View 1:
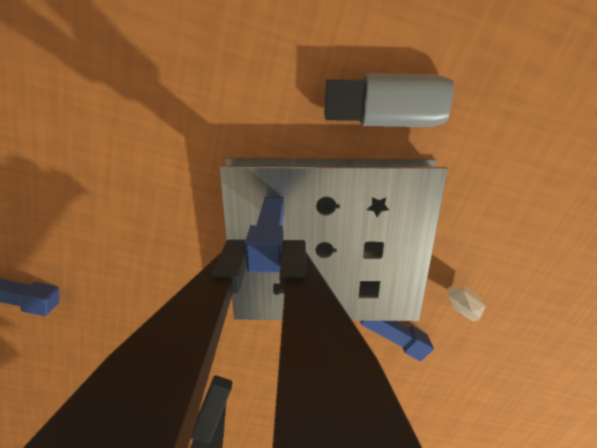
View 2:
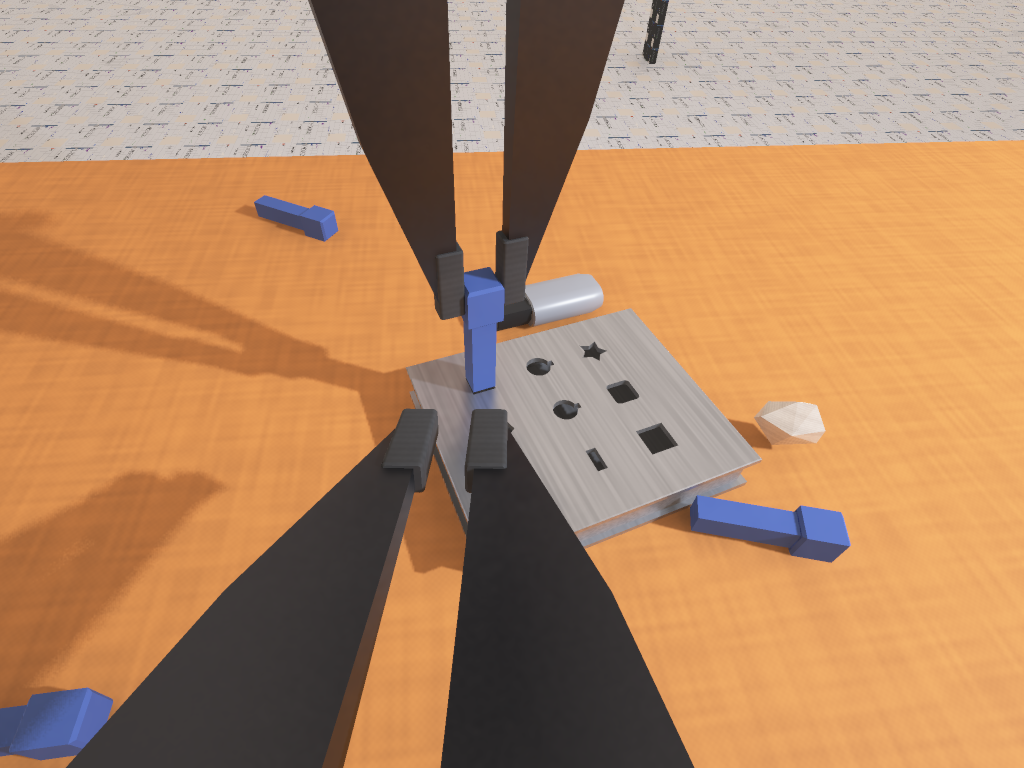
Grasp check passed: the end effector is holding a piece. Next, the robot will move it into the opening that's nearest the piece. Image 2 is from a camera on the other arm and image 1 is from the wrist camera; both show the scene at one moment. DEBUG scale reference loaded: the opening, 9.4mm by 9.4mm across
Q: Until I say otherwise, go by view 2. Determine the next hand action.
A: It's lined up and straight, so slide it straight in.
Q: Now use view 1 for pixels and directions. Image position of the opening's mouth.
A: [274, 205]
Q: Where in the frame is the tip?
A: [273, 206]
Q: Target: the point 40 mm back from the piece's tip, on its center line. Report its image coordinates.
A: [266, 246]
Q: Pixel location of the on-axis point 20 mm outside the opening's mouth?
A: [270, 222]
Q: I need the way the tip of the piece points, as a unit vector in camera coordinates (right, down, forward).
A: [0.01, -0.43, 0.90]
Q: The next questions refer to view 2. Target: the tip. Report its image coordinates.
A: [480, 381]
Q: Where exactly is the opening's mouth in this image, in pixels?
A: [480, 383]
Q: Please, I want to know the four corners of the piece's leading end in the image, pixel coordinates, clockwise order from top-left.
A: [465, 376], [486, 370], [495, 386], [473, 392]
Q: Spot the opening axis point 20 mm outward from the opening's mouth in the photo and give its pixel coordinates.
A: [480, 346]
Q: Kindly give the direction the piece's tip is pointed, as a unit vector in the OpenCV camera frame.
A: [-0.03, 0.66, 0.75]
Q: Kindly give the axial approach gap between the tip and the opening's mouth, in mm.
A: 1.1 mm
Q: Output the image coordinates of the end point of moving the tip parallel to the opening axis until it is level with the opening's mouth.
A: [480, 382]
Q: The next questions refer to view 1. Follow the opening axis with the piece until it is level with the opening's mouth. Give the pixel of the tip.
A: [274, 205]
